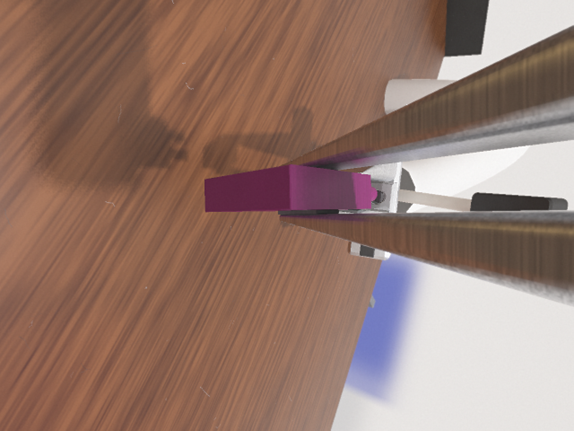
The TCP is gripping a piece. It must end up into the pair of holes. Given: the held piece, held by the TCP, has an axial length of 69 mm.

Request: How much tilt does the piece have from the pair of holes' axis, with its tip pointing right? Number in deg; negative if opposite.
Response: +23

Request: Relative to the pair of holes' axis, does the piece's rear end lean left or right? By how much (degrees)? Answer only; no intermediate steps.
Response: left, 23°

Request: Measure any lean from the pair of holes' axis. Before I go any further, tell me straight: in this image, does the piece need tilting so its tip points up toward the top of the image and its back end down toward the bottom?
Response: Yes

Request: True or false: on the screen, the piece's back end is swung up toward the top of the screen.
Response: True

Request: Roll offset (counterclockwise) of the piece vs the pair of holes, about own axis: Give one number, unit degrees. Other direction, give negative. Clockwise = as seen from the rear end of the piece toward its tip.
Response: +8

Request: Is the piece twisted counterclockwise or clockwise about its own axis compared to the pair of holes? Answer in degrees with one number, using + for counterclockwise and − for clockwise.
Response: +8

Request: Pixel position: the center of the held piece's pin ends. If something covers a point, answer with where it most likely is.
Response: (340, 195)

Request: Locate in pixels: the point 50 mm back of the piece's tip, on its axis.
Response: (274, 193)

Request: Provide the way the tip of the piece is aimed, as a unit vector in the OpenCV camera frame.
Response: [0.72, -0.03, 0.70]

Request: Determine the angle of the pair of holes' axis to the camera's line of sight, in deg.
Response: 12°

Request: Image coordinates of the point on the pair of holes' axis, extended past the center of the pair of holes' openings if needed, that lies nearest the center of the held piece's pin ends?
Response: (335, 194)

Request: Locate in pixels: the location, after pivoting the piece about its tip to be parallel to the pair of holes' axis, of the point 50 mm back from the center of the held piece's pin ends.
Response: (313, 197)

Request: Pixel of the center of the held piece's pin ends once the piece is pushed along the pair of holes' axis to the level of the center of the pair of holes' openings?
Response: (350, 195)

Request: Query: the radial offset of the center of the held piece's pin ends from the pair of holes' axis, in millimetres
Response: 3.0 mm
